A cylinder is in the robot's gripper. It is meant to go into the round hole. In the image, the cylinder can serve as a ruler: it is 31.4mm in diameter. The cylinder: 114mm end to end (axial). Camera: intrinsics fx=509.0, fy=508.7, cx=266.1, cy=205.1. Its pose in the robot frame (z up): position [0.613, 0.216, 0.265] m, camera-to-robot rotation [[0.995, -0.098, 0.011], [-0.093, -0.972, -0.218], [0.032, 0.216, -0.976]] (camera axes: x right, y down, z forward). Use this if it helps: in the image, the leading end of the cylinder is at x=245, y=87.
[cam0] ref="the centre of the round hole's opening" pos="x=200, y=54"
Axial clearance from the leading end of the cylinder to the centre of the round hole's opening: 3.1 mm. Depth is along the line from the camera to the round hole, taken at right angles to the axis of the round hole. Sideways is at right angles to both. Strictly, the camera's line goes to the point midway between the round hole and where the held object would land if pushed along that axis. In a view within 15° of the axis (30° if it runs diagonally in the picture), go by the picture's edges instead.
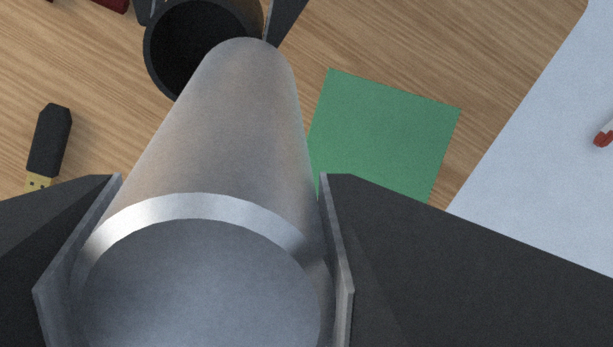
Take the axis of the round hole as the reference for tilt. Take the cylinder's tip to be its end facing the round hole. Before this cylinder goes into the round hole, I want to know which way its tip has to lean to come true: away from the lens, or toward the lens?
Toward the lens
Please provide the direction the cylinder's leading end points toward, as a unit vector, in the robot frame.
[0.06, 0.24, -0.97]
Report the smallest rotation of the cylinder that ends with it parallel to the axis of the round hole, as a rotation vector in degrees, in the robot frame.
[4, -1, 0]
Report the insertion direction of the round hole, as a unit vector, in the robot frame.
[0.08, 0.30, -0.95]
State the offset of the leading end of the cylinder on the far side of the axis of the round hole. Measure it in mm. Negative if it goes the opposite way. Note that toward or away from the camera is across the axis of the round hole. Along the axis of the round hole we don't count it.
3.7
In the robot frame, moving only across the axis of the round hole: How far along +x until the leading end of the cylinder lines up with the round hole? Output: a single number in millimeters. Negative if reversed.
-13.1
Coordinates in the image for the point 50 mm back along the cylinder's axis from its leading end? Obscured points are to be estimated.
x=235, y=140
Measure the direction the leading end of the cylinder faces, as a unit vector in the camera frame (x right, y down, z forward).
[0.01, -0.44, 0.90]
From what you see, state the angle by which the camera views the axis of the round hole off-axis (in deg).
16°
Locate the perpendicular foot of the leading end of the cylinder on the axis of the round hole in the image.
x=199, y=57
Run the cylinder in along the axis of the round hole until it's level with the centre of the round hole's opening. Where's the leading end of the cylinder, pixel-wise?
x=246, y=84
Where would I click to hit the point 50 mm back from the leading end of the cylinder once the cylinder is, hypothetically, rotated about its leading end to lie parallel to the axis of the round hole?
x=232, y=153
